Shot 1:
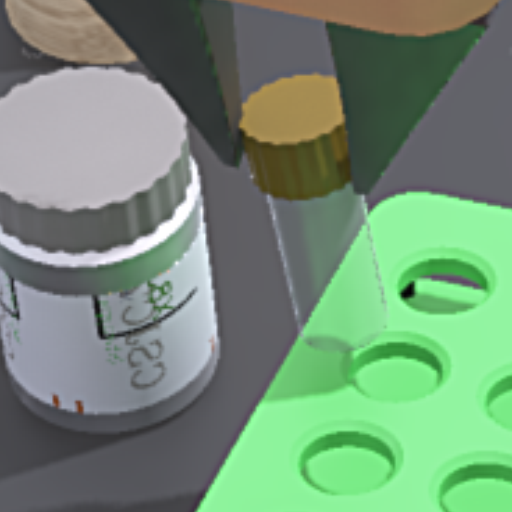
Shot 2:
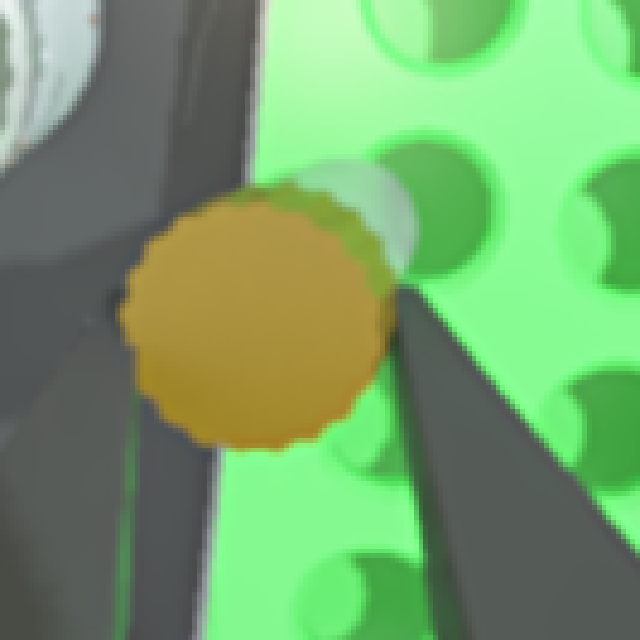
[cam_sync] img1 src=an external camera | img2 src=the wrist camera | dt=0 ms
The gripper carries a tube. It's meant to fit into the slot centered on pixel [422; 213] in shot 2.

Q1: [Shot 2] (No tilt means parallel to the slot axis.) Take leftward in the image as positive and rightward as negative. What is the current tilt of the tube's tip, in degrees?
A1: -8.9°
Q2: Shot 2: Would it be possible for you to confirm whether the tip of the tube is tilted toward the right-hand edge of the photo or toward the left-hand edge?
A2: It is tilted toward the right-hand edge.
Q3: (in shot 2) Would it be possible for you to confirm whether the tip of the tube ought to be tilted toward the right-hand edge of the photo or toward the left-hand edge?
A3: It ought to be tilted toward the left-hand edge.
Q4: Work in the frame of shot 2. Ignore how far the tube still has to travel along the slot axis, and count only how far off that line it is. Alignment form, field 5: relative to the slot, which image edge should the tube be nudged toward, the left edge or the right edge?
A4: Right edge
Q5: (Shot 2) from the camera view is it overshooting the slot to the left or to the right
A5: to the left
